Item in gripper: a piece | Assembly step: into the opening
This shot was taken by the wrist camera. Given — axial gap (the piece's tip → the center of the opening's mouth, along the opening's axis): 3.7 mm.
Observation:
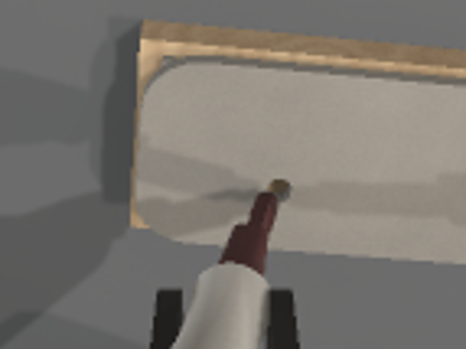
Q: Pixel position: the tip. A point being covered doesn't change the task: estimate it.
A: [266, 204]

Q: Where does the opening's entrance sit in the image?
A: [278, 191]

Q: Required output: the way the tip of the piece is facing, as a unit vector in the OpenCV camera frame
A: [0.19, -0.31, 0.93]

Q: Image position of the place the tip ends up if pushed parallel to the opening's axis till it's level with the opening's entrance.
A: [265, 192]

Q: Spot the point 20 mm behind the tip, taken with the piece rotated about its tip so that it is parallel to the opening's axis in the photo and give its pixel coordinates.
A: [272, 277]

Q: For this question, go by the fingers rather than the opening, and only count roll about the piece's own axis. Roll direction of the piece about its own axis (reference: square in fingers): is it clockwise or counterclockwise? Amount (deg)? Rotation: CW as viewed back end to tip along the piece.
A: Hard to tell from this view: somewhere between 32° clockwise and 1° counterclockwise. I'd look again from closer, or from another side.

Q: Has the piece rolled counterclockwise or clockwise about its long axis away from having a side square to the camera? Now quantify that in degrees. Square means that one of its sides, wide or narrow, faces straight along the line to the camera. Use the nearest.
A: Can't tell exactly from this view: somewhere between 8° clockwise and 25° counterclockwise. I'd look again from closer, or from another side.

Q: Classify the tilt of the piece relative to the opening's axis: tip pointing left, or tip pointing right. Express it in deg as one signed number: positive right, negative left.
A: 10

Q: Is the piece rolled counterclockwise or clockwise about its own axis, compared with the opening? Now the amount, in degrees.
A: Unclear from this view: probably between 16° clockwise and 16° counterclockwise. I'd look again from closer, or from another side.

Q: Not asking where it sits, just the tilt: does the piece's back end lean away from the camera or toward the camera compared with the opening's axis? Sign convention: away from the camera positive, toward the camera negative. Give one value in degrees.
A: -18

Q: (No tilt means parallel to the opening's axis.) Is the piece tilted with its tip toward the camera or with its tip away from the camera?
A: It's tilted 18° with its tip away from the camera.
